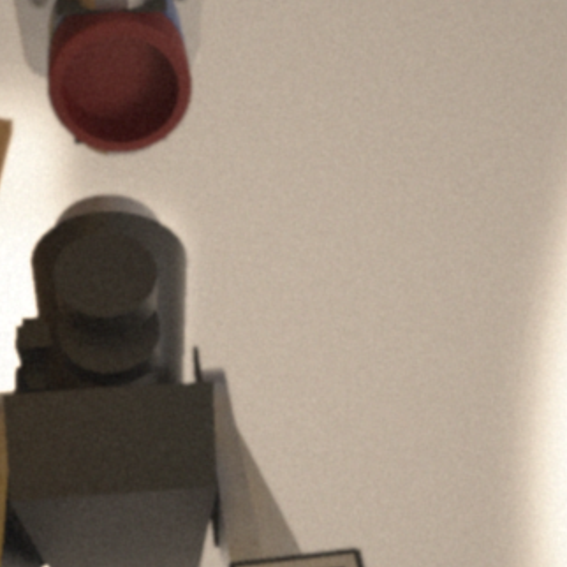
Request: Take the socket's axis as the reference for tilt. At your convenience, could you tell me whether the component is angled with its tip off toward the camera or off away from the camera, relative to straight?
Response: Toward
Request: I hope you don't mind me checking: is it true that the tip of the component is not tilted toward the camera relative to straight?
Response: No
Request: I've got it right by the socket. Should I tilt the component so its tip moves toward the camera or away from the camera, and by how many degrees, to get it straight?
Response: Tip away from the camera, 6°
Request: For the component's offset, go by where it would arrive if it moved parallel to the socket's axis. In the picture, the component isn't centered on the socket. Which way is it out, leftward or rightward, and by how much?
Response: Leftward, 4.6 mm
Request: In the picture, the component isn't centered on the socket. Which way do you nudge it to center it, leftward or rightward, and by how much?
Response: Rightward, 4.6 mm
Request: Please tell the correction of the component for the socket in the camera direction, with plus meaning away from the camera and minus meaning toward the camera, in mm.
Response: -12.7 mm
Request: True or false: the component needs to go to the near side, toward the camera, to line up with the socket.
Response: True
